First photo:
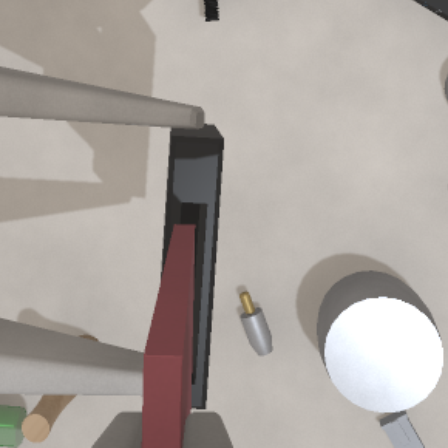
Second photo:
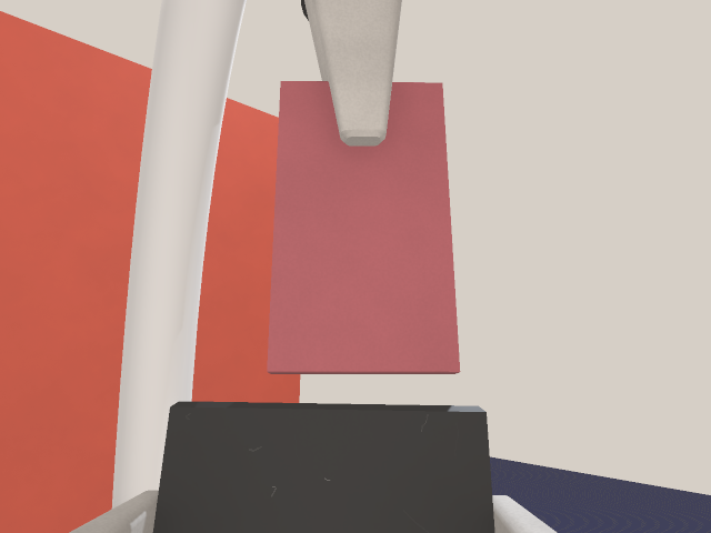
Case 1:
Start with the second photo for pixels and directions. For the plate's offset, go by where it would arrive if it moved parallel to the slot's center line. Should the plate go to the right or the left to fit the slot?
It should go to the left.
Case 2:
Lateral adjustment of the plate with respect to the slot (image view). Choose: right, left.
Left
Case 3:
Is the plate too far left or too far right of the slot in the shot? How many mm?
Right, 3.6 mm
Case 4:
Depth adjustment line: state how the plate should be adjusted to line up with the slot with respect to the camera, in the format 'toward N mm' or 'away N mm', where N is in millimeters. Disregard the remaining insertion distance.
away 1.6 mm
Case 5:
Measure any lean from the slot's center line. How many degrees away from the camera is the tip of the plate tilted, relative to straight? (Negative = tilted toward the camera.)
3°
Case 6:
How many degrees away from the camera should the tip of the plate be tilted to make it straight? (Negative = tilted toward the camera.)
-3°
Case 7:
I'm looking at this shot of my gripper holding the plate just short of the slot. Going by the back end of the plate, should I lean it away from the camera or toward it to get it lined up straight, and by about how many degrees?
Away from the camera, 3°
